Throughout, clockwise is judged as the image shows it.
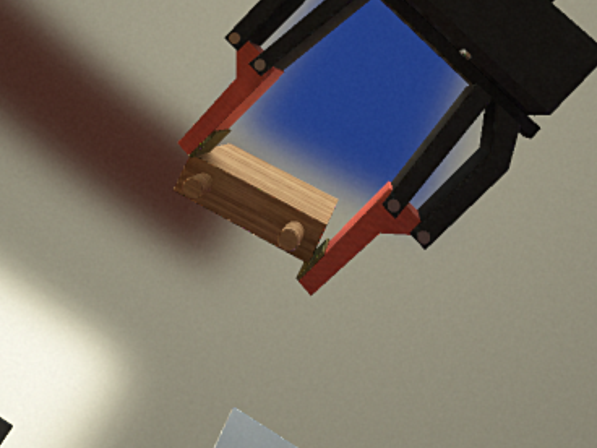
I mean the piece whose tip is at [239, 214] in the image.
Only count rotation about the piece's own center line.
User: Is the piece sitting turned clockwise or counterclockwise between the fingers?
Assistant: counterclockwise

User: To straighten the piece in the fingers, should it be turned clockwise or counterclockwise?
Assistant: clockwise
